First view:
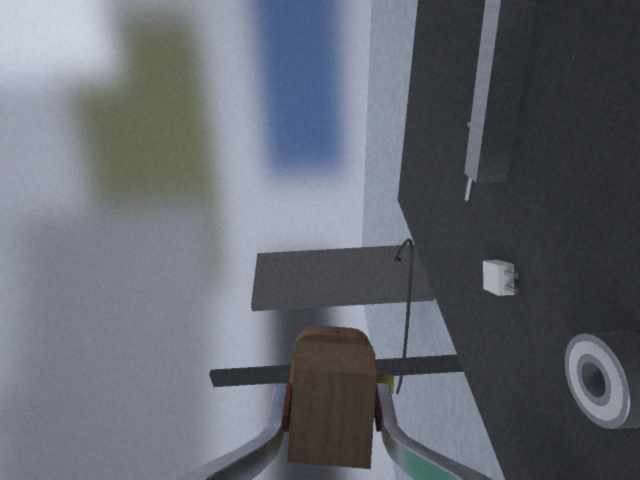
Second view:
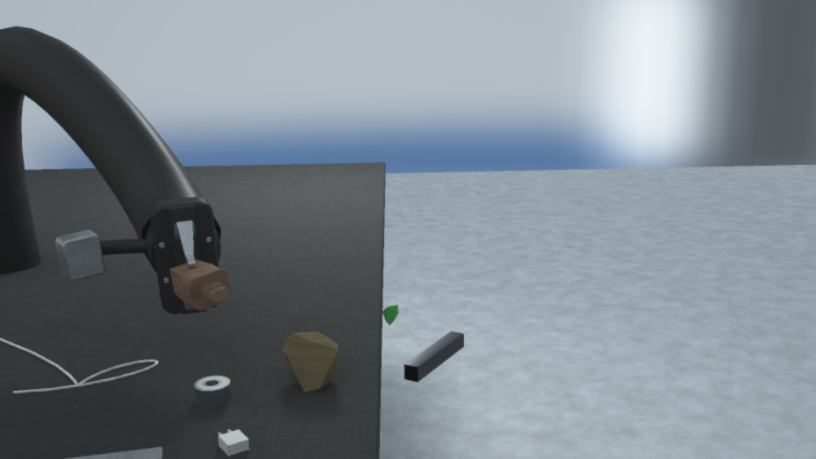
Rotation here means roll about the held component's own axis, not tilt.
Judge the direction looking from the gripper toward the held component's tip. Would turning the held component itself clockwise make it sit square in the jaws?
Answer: No
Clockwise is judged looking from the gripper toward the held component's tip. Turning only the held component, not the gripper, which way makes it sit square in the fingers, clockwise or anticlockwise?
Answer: Anticlockwise
